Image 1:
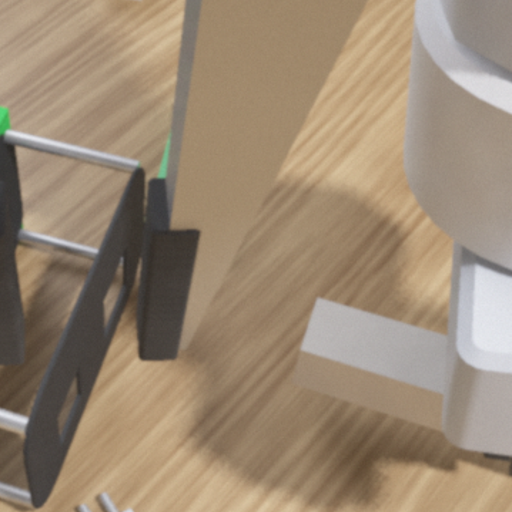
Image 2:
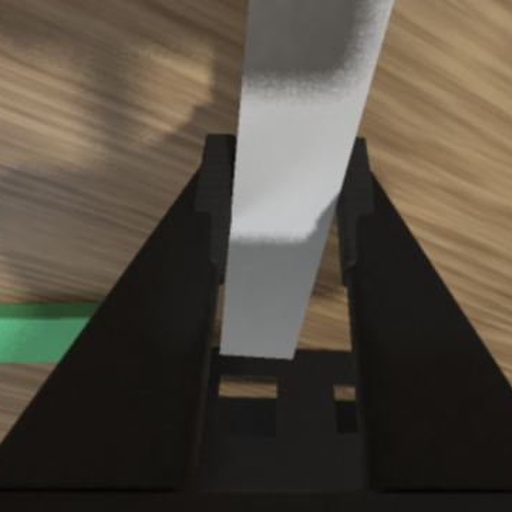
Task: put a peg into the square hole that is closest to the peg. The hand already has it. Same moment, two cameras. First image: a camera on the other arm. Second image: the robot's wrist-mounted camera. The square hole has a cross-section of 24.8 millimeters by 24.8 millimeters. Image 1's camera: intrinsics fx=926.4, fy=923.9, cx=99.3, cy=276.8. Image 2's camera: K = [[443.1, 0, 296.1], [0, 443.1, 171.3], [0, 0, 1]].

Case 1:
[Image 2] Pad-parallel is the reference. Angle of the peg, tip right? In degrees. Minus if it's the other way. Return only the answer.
-7
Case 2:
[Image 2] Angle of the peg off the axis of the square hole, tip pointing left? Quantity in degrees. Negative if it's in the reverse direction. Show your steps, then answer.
Tip at (258,324)
50 mm back along its center line: (277,211)
If it were straight, that would be at (267,207)
The difference has a component of 10.8 px right
At about 4.03 px/mm, that's 10.8 / 4.03 = 2.7 mm
Its tail end leans asin(2.7 / 50) = 3° that way, so its tip points left
=> +3
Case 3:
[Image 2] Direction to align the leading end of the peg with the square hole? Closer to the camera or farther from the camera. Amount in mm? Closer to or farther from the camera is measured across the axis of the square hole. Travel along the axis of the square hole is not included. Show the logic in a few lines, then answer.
Image 2: tip at (258,324), square hole at (247,404)
Image 1: tip at (304,340), square hole at (115,293)
Let g be the gap along the axis, d the offset away from image 2's camera, and s the offset to the right in image 2
s ≈ 2.1 mm
In image 2 it looks 22.6 mm out along the axis: 0.42 g + 0.91 d - 0.01 s = 22.6
In image 1 it looks 65.0 mm out along the axis: 0.98 g + 0.15 d - 0.1 s = 65.0
Solving: g = 67.5 mm, d = -6.3 mm
=> 6.3 mm farther
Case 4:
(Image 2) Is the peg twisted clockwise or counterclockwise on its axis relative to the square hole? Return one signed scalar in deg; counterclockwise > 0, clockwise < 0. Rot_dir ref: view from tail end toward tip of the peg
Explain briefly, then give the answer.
Across its tip, its midline runs from (224,321) to (292,326)
Matched to the square hole, that would run from (224,321) to (292,326)
So it's rolled about 0°
=> 0
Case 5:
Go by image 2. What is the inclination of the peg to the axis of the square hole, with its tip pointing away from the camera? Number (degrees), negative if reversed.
+1
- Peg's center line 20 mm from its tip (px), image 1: (363,359)
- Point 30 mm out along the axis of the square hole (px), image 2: (249,367)
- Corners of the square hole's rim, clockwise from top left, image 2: (221,374), (277,376), (275,437), (213,435)
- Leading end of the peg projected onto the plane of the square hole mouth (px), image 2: (251,419)
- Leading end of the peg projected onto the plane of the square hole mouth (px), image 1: (113,288)
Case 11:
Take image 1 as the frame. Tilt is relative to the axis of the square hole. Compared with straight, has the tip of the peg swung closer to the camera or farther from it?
farther
